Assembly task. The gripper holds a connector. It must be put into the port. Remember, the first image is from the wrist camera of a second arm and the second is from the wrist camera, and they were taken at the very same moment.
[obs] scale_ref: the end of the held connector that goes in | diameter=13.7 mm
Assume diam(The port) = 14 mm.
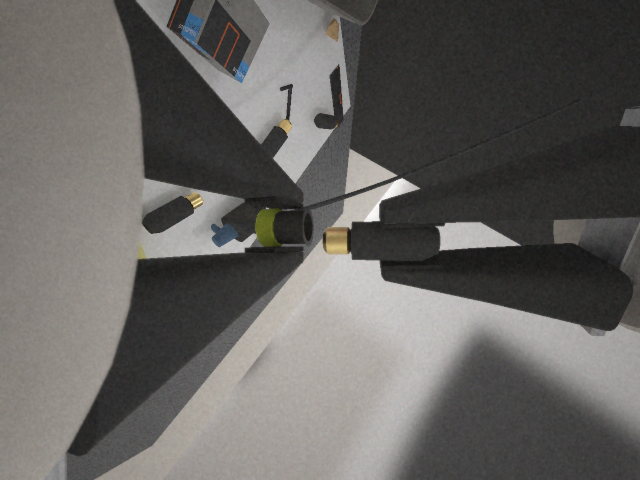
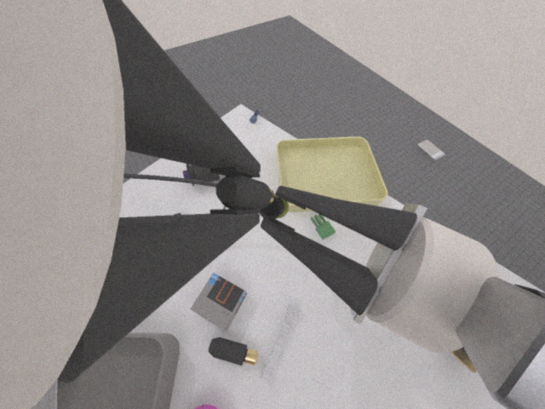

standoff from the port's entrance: 7.4 mm
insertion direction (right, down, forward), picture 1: [-0.97, 0.00, 0.25]
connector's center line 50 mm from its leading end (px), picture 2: (229, 190)
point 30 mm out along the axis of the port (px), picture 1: (369, 226)
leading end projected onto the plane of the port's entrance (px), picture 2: (269, 197)
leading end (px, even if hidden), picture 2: (266, 196)
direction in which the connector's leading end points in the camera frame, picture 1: [-0.98, 0.00, 0.20]
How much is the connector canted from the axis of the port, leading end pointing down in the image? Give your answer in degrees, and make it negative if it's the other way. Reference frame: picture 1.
0
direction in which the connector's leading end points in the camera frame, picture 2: [0.35, 0.03, 0.94]
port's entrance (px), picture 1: (308, 227)
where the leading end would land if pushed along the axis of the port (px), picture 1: (310, 240)
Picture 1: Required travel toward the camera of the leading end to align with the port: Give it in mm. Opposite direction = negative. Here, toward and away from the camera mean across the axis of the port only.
3.3
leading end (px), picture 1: (324, 240)
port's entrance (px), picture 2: (269, 207)
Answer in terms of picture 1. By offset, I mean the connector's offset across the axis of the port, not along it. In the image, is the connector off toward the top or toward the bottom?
Bottom
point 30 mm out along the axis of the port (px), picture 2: (254, 207)
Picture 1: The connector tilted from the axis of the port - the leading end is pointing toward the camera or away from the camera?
toward
